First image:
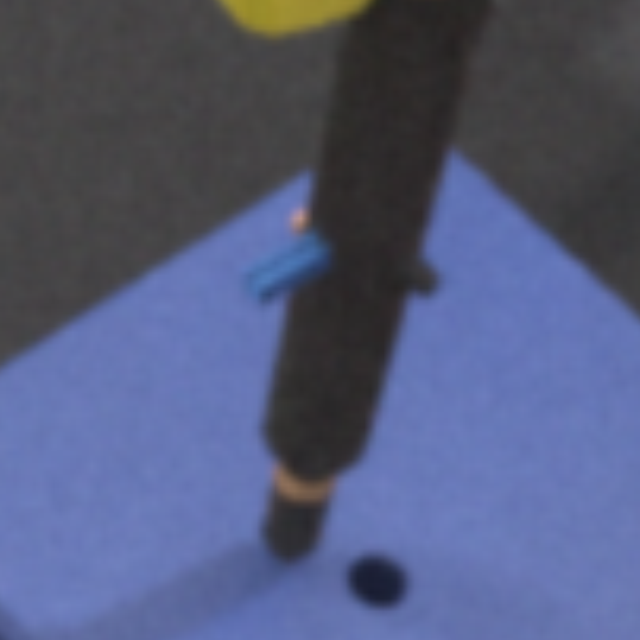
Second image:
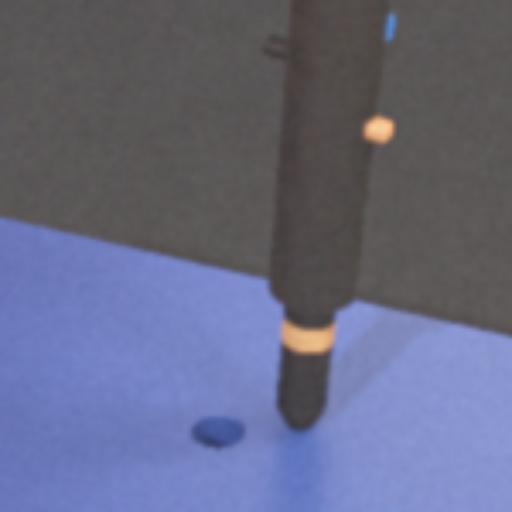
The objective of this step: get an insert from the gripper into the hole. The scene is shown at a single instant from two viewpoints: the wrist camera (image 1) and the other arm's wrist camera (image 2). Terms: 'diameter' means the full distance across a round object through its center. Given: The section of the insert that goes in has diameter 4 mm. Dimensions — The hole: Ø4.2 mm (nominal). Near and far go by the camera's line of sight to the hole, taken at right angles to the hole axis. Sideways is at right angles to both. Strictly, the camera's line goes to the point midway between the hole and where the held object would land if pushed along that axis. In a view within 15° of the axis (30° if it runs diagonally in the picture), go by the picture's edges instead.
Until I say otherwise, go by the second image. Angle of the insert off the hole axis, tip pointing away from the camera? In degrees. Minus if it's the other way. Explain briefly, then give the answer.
If it were straight, the insert would be seen about 54° from end-on
It's seen about 55° from end-on
Its top leans 55 - 54 = 1° further from the camera, so its tip points nearer to the camera
=> -1
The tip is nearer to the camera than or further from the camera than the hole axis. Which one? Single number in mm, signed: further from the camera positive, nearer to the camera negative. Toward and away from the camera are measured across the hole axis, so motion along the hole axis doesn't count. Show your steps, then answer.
The second image: tip at [299, 422], hole at [218, 431]
The first image: tip at [287, 548], hole at [377, 581]
Let g be the gap along the axis, d the offset away from the second image's camera, and s the offset to the right in the second image
s ≈ 6.3 mm
In the second image it looks 0.5 mm out along the axis: 0.81 g + 0.59 d - 0.01 s = 0.5
In the first image it looks -0.5 mm out along the axis: 0.6 g - 0.8 d - 0.01 s = -0.5
Solving: g = 0.2 mm, d = 0.7 mm
=> 0.7
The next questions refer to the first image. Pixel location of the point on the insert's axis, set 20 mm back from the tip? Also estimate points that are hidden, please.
[336, 344]
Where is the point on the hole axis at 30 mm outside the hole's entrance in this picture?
[521, 273]
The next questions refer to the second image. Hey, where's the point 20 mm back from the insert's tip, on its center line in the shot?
[322, 191]
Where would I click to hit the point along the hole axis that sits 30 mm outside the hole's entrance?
[207, 70]
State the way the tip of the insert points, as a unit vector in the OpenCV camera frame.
[-0.09, 0.71, 0.70]
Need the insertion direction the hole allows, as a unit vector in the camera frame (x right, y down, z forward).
[-0.02, 0.70, 0.71]
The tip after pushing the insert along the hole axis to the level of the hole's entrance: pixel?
[299, 425]
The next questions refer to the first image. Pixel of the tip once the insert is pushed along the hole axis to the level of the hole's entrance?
[286, 550]
